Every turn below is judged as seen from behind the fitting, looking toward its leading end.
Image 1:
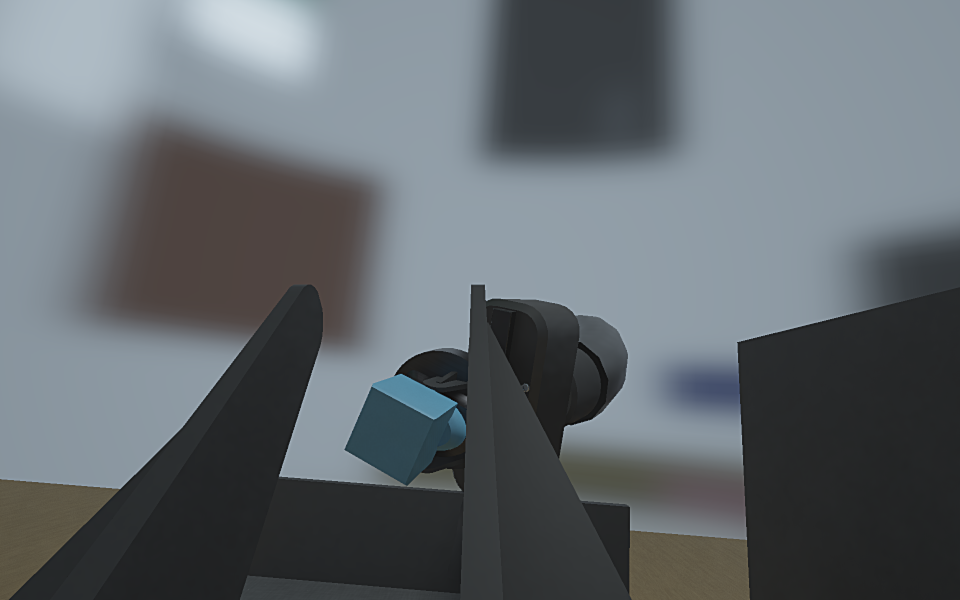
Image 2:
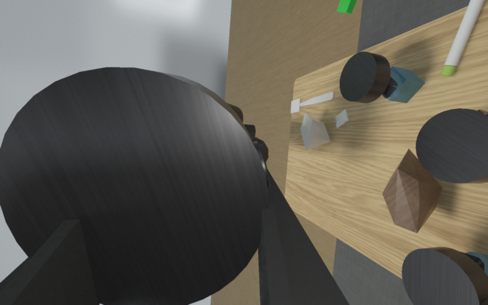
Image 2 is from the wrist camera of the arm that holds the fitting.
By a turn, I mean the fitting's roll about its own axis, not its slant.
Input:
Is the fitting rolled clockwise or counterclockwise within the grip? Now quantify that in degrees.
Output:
15 degrees counterclockwise
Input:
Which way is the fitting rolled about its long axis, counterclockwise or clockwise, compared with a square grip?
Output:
Counterclockwise
